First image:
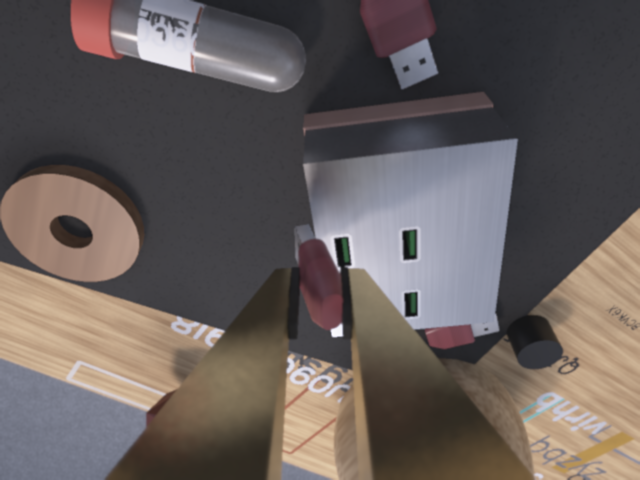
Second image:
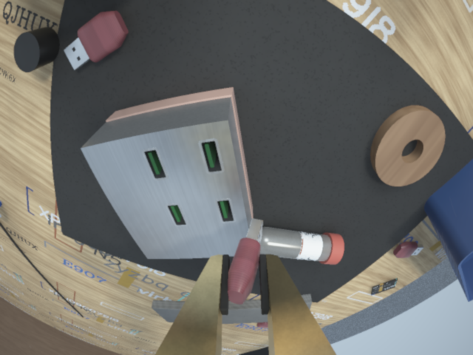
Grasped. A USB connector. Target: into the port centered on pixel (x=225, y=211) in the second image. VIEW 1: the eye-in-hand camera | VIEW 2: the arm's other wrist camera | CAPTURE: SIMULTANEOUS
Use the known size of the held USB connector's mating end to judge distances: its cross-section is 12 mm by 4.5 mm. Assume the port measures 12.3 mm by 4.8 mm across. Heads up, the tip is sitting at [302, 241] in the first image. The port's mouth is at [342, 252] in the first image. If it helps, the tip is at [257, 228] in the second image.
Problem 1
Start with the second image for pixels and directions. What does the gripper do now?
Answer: Tilt the USB connector's tail end 15.2° to the right, pivoting on its tip. Twist it 7.4° anticlockwise, as seen from its tail end. Shift the USB connector 13 mm to the left and 7 mm nearer to the camera. Then guide it straight in.

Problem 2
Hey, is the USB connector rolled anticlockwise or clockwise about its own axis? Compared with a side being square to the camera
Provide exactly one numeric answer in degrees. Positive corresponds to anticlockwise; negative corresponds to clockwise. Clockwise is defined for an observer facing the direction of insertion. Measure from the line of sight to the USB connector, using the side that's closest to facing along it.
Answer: 8.6
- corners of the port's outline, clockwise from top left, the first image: [333, 237], [348, 236], [352, 265], [337, 267]
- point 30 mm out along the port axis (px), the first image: [347, 321]
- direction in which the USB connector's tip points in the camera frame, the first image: [-0.27, -0.56, 0.79]
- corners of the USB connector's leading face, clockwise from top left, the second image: [252, 217], [263, 219], [261, 237], [251, 235]
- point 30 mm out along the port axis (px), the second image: [221, 276]
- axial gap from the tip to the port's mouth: 3 mm
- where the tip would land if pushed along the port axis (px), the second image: [256, 222]
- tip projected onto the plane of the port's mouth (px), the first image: [302, 234]
